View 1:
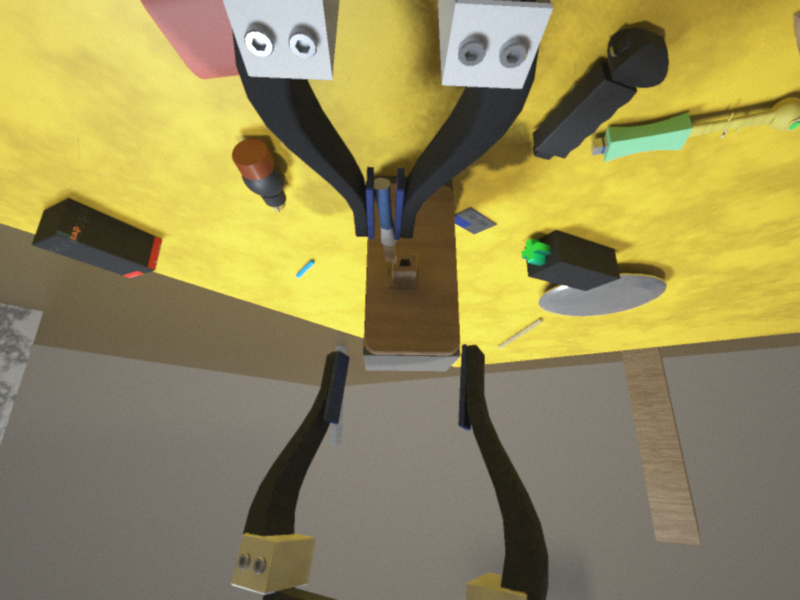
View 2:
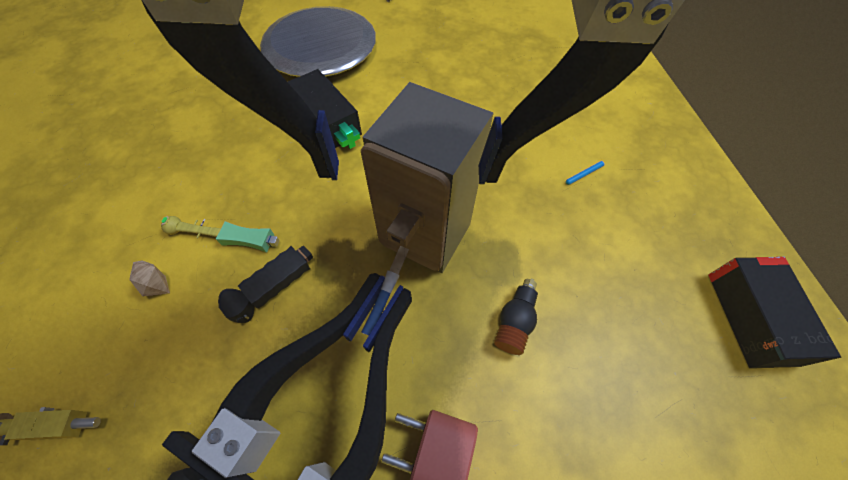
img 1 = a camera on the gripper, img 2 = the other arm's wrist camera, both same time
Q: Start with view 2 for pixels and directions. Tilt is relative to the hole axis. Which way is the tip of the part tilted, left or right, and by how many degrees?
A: Left, 10 degrees
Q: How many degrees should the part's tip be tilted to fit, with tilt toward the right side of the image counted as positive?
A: 10°
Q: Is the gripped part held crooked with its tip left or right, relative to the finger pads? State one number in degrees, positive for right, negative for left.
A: -7
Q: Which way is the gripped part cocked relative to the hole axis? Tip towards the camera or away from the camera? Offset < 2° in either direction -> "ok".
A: towards
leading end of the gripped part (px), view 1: x=391, y=260
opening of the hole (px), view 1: x=405, y=262
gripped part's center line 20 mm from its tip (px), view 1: x=387, y=230
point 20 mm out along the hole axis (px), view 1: x=408, y=241
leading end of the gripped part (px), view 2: x=404, y=248
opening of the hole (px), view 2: x=395, y=239
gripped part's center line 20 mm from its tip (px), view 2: x=388, y=285
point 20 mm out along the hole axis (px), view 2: x=374, y=271
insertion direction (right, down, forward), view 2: [0.48, -0.76, 0.44]
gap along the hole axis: 2.0 mm
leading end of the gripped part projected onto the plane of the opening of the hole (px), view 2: x=406, y=244
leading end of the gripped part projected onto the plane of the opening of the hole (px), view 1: x=391, y=262
